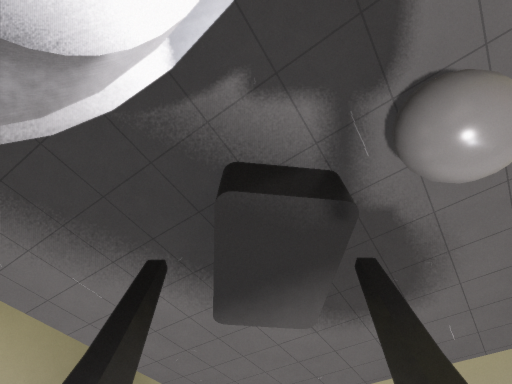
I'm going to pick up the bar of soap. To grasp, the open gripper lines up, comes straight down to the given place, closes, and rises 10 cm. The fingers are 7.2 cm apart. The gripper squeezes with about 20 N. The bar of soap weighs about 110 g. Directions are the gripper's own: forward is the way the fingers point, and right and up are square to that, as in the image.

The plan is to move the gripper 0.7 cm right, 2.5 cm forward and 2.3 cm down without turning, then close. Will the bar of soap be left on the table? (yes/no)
no
